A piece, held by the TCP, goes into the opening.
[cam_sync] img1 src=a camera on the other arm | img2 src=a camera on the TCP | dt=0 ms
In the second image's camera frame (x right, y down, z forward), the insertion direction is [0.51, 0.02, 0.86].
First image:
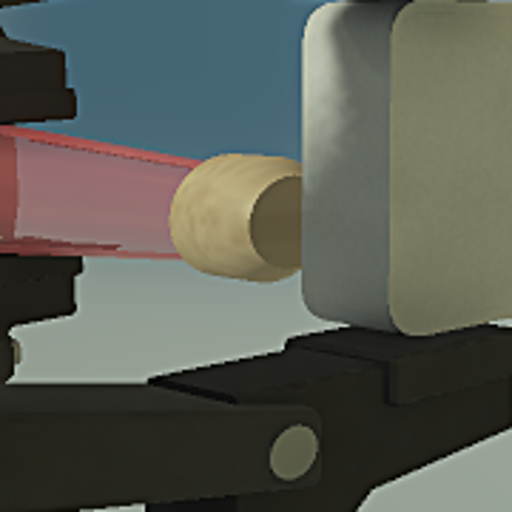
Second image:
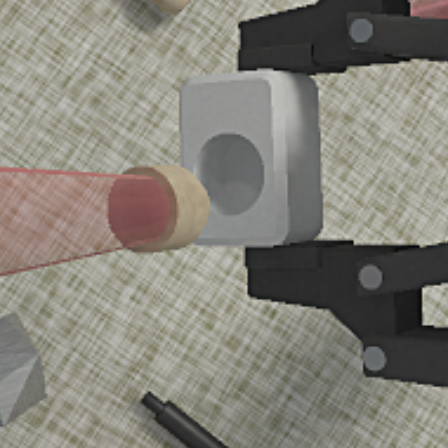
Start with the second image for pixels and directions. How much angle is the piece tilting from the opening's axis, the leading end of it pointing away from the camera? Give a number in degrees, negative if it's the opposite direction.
0

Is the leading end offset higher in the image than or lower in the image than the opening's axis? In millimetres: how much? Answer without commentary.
Lower, 6 mm

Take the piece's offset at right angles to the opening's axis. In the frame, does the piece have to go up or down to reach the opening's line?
It has to go up in the frame.

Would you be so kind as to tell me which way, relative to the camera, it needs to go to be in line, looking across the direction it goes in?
Away from the camera

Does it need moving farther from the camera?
Yes.

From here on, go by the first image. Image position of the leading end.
(292, 221)

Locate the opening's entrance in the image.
(390, 182)

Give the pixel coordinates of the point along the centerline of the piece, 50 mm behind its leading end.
(79, 197)

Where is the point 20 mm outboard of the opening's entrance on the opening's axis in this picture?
(286, 173)

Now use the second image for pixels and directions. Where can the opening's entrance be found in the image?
(228, 174)

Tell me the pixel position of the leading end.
(184, 206)

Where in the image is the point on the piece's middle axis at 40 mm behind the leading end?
(37, 217)

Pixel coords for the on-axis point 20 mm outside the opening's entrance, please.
(170, 176)

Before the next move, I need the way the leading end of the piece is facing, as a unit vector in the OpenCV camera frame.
[0.51, 0.02, 0.86]

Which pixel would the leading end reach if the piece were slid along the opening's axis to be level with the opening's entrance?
(233, 202)

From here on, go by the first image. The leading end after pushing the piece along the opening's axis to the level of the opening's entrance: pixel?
(382, 232)
